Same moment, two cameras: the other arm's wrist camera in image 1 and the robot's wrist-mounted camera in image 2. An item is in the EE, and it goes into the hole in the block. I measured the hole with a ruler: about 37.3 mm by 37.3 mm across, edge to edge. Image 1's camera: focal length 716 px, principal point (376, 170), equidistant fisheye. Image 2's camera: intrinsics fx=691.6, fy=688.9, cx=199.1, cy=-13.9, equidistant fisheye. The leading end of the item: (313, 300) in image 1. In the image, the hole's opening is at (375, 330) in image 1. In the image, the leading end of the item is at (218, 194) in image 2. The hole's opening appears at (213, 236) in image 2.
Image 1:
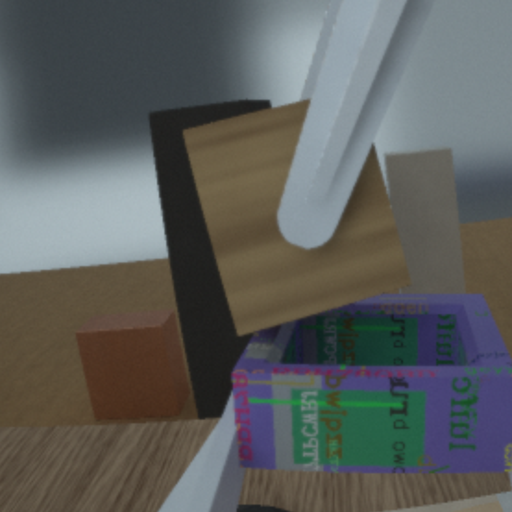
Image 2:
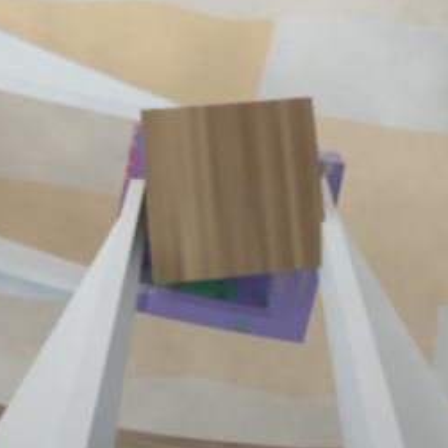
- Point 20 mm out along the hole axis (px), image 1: (376, 239)
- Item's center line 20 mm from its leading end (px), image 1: (288, 209)
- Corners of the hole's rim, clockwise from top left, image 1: (300, 304), (455, 306), (471, 362), (275, 359)
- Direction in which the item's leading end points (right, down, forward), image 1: [0.26, 0.97, 0.00]
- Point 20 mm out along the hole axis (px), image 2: (206, 259)
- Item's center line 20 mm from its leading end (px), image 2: (225, 192)
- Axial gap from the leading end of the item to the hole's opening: 7 mm
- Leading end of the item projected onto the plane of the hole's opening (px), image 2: (220, 189)
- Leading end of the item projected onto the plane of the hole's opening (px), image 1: (314, 330)
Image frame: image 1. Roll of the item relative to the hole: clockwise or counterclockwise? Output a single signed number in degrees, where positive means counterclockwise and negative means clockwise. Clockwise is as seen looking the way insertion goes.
16
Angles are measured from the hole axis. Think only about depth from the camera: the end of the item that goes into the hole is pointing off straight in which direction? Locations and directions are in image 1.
Toward the camera
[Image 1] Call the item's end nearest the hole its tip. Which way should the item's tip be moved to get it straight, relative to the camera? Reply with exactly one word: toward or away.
away
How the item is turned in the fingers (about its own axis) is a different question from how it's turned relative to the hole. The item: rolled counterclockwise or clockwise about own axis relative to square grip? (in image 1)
Counterclockwise
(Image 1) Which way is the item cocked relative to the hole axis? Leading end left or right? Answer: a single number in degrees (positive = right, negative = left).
15
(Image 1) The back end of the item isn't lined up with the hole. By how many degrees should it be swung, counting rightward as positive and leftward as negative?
+15°
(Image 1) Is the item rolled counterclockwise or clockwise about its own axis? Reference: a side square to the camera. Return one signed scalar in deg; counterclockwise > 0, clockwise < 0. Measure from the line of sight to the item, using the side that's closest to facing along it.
6
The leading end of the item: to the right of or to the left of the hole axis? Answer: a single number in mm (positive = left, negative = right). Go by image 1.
13
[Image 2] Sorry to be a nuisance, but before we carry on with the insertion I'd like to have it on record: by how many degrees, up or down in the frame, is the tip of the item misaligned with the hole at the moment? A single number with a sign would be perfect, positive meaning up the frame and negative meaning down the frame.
-14°
